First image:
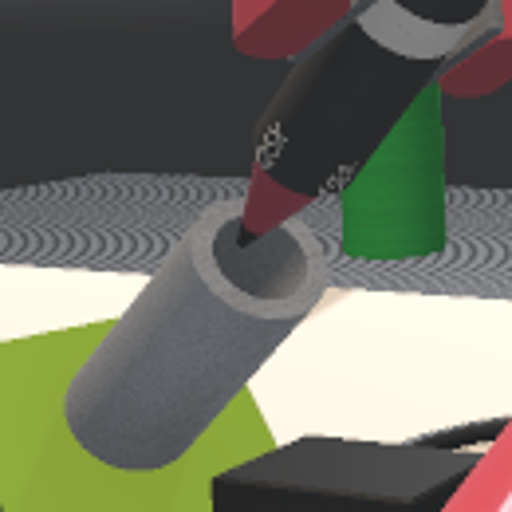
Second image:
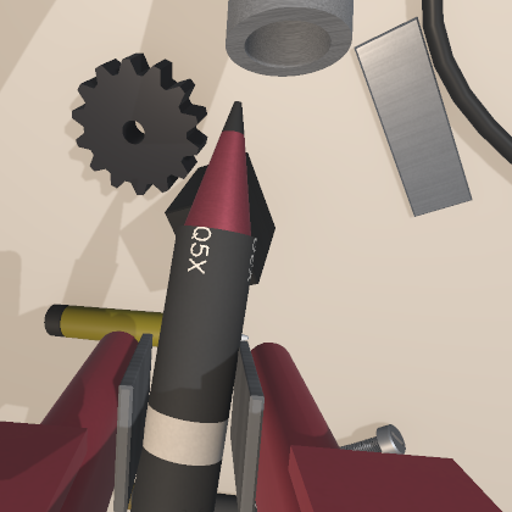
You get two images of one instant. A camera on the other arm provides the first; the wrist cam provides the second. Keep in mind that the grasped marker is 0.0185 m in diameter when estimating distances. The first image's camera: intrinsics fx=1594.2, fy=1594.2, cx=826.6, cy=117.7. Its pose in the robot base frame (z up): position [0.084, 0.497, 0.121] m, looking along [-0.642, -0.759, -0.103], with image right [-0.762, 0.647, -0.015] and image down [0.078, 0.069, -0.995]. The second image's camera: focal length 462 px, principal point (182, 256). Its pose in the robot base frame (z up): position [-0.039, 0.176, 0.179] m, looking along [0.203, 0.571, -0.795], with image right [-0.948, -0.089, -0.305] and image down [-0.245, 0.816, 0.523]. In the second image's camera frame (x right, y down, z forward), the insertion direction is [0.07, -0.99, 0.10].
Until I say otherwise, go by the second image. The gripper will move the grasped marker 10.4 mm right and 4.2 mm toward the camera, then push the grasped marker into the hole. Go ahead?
No. Swing the grasped marker's back end 5.6° right and 2.3° toward the camera, pivoting on its leading end. Then make that move, and slide it straight in.
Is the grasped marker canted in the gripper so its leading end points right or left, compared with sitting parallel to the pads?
Right
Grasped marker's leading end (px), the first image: (241, 243)
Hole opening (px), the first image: (261, 257)
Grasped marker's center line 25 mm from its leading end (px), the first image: (293, 170)
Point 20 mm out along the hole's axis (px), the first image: (309, 199)
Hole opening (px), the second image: (286, 46)
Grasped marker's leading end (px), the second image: (238, 102)
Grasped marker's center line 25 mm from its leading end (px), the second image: (221, 207)
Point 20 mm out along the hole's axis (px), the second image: (282, 132)
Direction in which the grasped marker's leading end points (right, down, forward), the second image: [0.16, -0.99, 0.05]
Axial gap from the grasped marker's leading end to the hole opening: 11.4 mm
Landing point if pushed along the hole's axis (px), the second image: (240, 56)
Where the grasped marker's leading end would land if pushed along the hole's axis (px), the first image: (214, 276)
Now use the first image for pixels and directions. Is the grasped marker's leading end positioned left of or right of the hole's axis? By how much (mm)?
Left, 4.4 mm
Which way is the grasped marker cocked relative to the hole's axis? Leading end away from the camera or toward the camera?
Away
